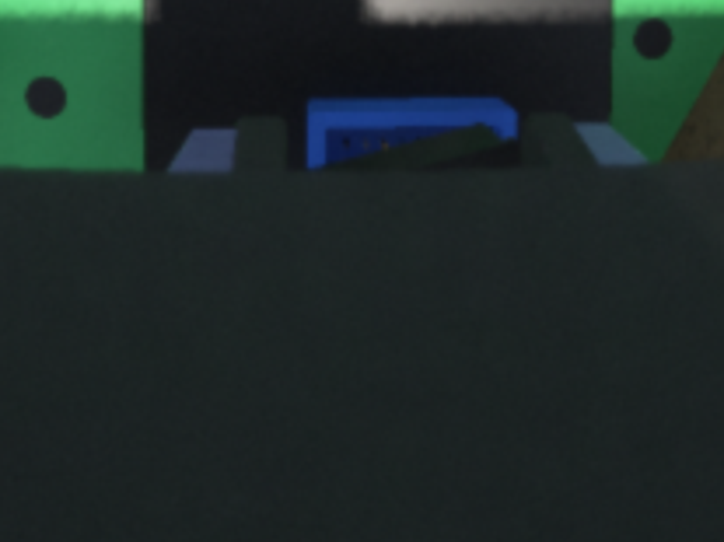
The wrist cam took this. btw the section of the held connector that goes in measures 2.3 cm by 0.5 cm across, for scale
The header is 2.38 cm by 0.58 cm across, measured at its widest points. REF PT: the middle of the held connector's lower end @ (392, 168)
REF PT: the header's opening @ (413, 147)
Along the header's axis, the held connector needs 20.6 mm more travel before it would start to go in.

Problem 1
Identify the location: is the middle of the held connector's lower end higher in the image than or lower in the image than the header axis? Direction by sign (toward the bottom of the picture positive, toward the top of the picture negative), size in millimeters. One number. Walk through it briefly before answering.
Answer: Leading end at (392, 168), header at (413, 147)
Gap along the axis ≈ 20.6 mm
Pushed straight in, it lands at (377, 134)
Its miss has a component of 13.6 px toward the top of the picture
Scale that way ≈ 7.35 px/mm
Offset = 13.6 / 7.35 = 1.9 mm
Final answer: -1.9

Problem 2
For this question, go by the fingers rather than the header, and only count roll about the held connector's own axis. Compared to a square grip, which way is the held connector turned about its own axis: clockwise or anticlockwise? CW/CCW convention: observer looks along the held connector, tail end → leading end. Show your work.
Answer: Across its leading end, its midline runs from (293, 193) to (489, 140)
Square in the fingers, that would run from (290, 168) to (491, 165)
So it's rolled about 15° anticlockwise
Final answer: Anticlockwise

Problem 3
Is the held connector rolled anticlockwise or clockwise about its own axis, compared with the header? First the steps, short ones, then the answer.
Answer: Across its leading end, its midline runs from (293, 193) to (489, 140)
Matched to the header, that would run from (290, 168) to (491, 165)
So it's rolled about 15° anticlockwise
Final answer: Anticlockwise
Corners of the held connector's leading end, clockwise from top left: (288, 173), (484, 120), (494, 161), (299, 214)
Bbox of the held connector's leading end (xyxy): [288, 120, 494, 214]
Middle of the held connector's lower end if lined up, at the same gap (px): (434, 182)
